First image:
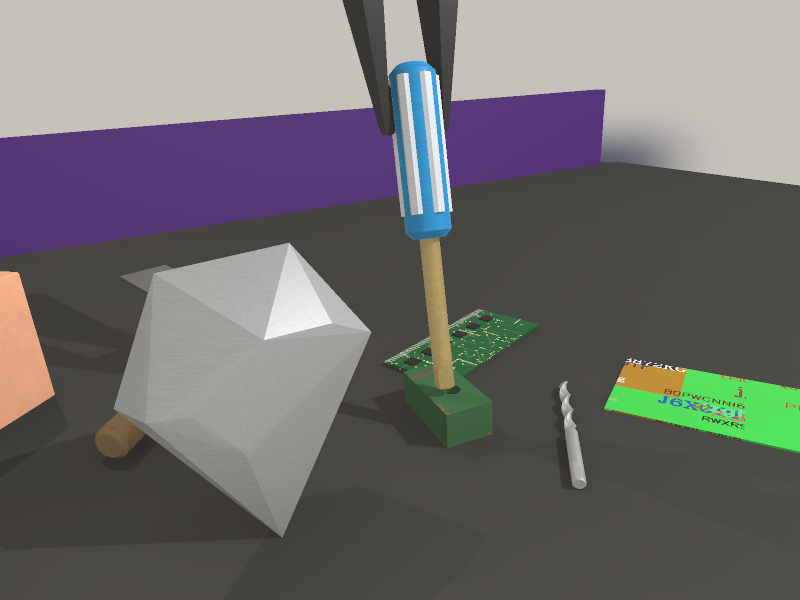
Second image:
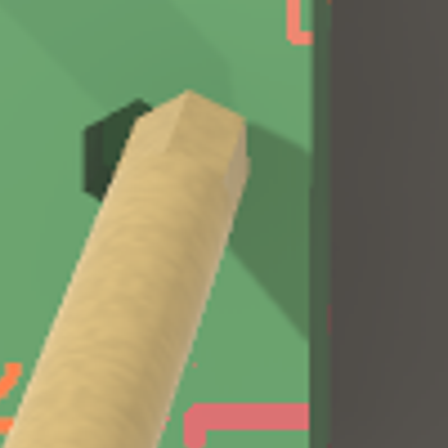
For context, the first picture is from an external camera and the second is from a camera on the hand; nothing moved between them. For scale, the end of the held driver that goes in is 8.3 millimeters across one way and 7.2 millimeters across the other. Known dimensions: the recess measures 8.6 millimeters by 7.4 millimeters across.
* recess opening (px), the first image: (451, 389)
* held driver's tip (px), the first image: (445, 387)
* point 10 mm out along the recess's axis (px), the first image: (451, 369)
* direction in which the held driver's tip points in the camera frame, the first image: [0.11, 0.99, 0.10]
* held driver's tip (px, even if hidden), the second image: (194, 143)
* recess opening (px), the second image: (138, 161)
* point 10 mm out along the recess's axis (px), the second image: (118, 190)
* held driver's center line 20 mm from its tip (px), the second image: (142, 283)
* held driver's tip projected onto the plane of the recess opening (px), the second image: (199, 134)
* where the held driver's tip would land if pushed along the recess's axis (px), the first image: (445, 393)
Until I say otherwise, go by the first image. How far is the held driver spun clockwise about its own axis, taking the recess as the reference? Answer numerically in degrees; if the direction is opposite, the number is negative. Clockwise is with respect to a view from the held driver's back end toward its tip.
-2
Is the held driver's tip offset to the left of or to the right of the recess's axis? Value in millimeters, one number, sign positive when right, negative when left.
-2.8
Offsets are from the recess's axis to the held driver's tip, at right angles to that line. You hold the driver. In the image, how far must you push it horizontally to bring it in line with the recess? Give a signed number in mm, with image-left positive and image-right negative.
-2.8 mm
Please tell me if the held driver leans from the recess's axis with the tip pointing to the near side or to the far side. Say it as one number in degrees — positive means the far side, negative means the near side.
-15
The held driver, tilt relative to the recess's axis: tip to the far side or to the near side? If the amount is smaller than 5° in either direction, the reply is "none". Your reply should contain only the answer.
near side
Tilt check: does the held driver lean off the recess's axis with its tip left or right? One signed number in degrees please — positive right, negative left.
5
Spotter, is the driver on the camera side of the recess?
Yes
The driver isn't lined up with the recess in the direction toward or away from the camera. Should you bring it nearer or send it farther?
Farther
